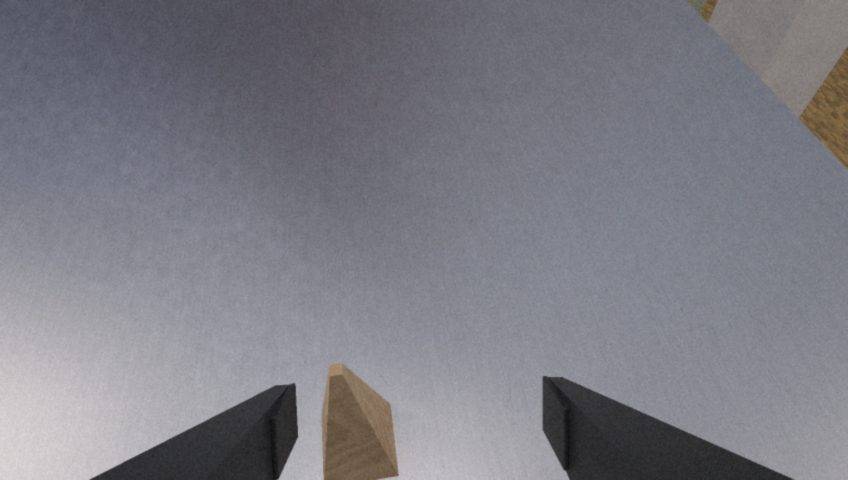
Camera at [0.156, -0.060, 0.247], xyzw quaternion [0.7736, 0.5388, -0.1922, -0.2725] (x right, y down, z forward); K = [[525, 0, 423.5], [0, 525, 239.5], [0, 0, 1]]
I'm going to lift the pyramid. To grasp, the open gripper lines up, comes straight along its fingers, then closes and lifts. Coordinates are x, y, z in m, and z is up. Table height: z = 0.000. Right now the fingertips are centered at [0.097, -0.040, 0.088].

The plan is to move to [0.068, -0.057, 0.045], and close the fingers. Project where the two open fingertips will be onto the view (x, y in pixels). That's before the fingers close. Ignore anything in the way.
[262, 398] and [452, 393]

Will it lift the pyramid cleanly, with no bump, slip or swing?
Yes.

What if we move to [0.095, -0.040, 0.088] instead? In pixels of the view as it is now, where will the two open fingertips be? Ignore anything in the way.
[295, 404] and [539, 397]

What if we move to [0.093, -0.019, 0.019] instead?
[376, 445] and [554, 439]

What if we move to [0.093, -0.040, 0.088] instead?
[294, 398] and [536, 391]

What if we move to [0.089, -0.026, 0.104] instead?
[329, 348] and [580, 341]

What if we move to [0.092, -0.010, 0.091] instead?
[385, 361] and [620, 354]

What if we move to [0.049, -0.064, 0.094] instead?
[198, 300] and [419, 294]

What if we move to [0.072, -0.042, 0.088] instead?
[278, 344] and [504, 337]

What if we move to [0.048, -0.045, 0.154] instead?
[195, 150] and [481, 144]
